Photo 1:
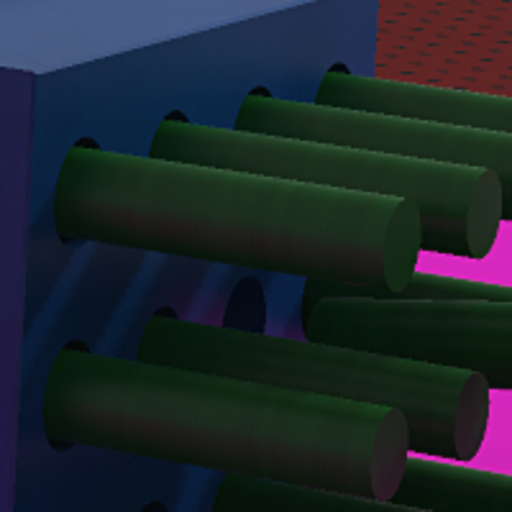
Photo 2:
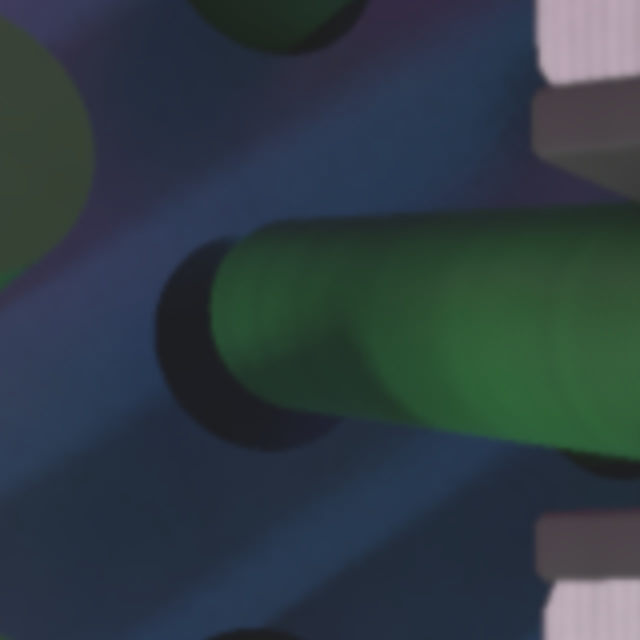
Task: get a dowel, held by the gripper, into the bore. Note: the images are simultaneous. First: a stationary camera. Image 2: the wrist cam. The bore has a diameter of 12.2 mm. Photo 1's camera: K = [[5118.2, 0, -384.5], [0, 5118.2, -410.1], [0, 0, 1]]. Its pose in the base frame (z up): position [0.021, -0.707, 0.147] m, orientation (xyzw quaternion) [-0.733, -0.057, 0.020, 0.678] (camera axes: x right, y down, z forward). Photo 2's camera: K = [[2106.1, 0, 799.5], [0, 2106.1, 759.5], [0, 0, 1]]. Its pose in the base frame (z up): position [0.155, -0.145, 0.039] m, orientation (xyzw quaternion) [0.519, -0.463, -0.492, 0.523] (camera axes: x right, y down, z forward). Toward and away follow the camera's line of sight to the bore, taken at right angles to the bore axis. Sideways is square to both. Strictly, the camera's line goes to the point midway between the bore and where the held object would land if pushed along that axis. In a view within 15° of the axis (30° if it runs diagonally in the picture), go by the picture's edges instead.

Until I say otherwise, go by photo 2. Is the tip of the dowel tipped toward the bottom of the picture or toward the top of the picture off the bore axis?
Up
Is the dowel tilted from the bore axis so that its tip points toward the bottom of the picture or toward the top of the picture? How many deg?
Up, 10°
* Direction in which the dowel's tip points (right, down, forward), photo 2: [-0.57, -0.19, 0.80]
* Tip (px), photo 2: [302, 314]
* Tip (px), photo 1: [326, 340]
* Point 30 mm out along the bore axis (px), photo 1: [488, 370]
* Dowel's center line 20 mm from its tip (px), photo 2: [474, 323]
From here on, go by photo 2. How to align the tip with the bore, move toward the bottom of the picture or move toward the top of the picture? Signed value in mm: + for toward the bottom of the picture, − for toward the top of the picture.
0.4
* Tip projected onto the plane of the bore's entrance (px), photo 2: [248, 340]
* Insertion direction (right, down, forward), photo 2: [-0.51, -0.04, 0.86]
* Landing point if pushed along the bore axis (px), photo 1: [246, 326]
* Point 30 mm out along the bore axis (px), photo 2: [463, 252]
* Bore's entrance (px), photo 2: [263, 342]
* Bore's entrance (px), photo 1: [243, 328]
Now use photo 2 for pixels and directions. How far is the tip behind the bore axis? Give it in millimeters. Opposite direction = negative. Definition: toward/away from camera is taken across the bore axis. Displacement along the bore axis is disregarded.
-0.8
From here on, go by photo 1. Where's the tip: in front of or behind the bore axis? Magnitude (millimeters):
Behind, 0.9 mm
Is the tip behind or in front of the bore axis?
Behind
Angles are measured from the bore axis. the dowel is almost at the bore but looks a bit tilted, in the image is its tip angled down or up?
its tip is angled down.
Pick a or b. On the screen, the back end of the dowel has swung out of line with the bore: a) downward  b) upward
b
